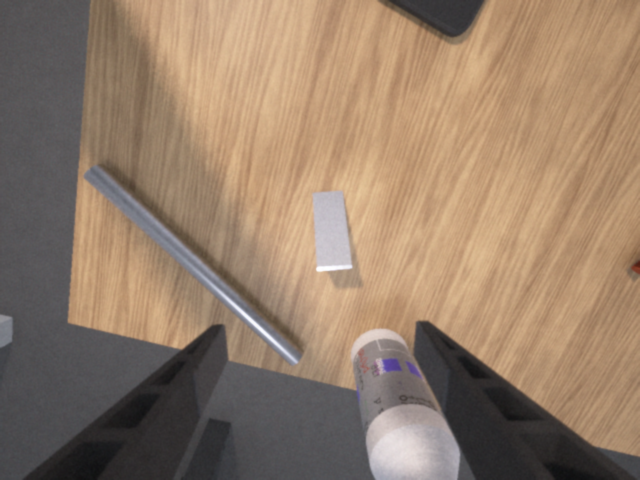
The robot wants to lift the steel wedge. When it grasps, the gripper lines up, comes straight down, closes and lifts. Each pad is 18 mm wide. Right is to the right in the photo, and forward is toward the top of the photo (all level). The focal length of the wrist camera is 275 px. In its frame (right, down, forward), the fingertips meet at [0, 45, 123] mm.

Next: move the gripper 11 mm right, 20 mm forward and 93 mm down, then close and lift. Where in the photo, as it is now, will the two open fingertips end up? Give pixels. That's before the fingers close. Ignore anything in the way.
[278, 245] and [389, 243]

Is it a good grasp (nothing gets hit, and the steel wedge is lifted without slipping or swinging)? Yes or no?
Yes

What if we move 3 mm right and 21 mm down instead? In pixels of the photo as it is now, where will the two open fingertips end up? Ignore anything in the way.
[245, 317] and [406, 314]

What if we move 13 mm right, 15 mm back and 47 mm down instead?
[273, 316] and [406, 314]

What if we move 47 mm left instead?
[122, 342] and [310, 338]

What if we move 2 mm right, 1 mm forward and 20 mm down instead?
[243, 317] and [405, 314]

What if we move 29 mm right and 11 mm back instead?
[291, 363] and [474, 359]

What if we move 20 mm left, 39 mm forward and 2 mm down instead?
[173, 257] and [373, 254]

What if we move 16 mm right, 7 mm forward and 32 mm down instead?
[274, 295] and [425, 293]
